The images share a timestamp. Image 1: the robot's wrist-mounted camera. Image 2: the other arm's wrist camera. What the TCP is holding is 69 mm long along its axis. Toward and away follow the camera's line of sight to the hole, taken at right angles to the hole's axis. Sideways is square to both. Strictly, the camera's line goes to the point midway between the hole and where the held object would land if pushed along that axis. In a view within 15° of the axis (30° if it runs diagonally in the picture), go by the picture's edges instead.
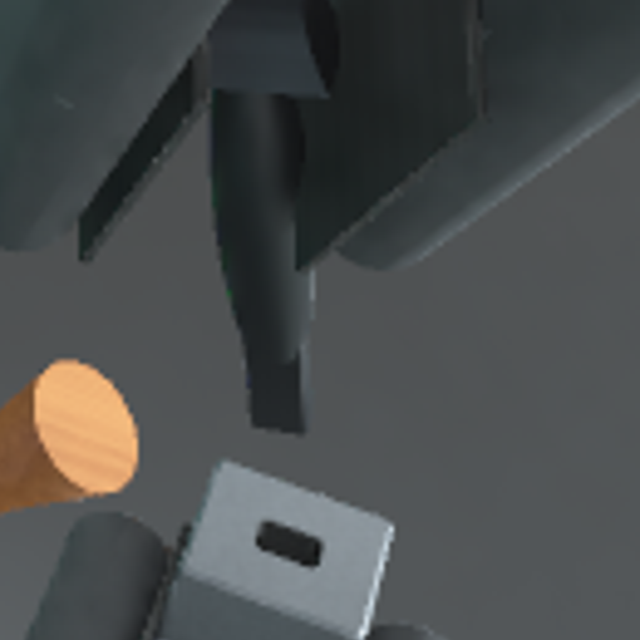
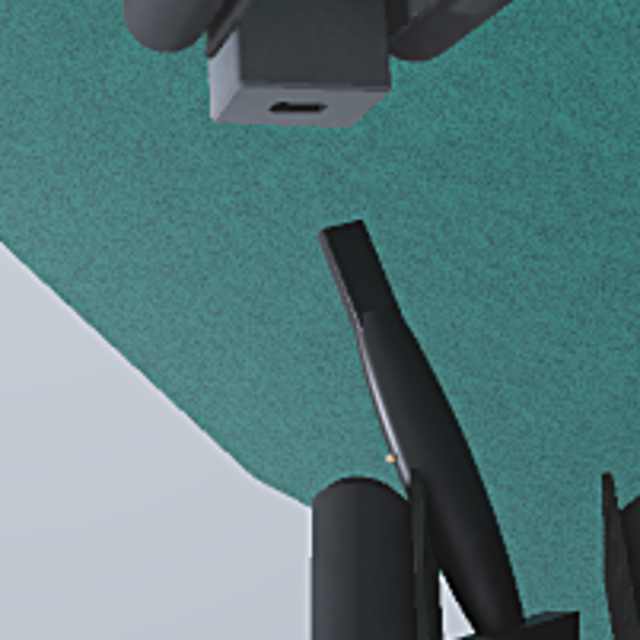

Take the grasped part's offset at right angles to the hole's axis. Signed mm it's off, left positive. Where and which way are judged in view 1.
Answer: 4 mm
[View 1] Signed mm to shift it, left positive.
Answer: -4 mm
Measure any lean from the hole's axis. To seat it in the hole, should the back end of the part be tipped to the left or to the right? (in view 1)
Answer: right
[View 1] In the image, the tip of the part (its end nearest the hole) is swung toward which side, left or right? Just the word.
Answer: right
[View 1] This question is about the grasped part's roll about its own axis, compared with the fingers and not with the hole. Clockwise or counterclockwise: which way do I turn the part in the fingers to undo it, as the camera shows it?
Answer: counterclockwise
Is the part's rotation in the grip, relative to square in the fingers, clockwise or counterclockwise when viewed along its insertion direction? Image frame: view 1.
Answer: Clockwise
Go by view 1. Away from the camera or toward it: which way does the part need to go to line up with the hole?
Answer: toward
